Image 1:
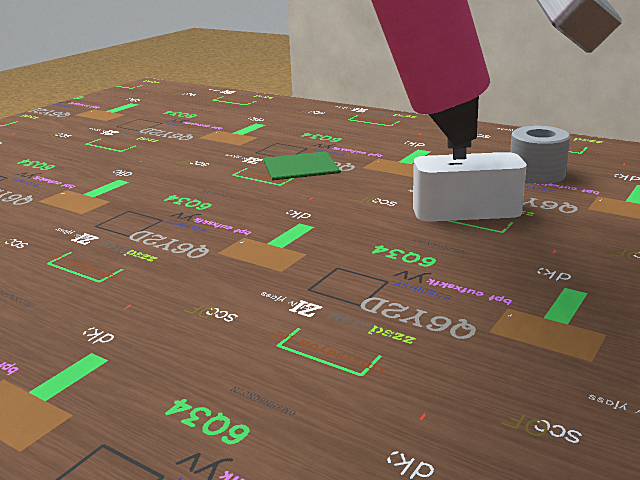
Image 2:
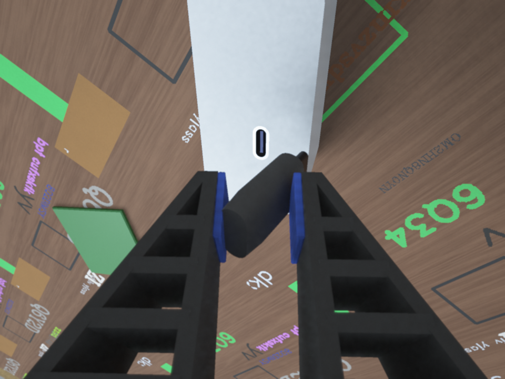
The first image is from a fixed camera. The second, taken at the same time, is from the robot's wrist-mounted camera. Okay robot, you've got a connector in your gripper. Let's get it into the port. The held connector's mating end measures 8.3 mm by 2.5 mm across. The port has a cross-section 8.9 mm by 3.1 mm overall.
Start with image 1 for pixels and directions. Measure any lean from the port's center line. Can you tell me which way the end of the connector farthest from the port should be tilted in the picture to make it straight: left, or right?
Right
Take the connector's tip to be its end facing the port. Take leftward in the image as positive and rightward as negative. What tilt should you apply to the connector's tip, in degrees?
4°
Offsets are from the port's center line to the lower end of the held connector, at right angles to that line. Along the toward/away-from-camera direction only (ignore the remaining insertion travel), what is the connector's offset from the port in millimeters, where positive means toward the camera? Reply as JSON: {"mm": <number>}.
{"mm": 12.9}
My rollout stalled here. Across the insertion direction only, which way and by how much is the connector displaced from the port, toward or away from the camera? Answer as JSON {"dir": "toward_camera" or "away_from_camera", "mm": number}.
{"dir": "toward_camera", "mm": 12.9}
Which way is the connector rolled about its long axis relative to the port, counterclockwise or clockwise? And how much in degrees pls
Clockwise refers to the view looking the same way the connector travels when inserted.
0°
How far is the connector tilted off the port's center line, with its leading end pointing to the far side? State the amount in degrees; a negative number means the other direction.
-17
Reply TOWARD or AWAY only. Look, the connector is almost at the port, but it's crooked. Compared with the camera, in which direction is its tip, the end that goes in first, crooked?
TOWARD
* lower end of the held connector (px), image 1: (459, 159)
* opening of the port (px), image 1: (455, 163)
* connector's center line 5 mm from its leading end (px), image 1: (459, 151)
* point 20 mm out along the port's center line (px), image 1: (456, 132)
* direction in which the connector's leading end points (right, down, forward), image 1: [0.05, 0.99, 0.15]
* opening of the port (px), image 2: (260, 143)
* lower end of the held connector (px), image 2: (303, 165)
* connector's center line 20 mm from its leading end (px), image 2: (260, 207)
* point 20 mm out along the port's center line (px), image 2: (238, 183)
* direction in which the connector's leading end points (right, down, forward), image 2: [0.55, -0.51, 0.66]
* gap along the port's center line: 7.4 mm
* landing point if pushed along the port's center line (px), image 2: (308, 150)
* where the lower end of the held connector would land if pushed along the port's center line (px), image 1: (459, 171)
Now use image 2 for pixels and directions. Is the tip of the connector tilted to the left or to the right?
The tip is tilted to the right.
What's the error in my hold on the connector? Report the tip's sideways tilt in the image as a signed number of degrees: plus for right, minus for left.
16°
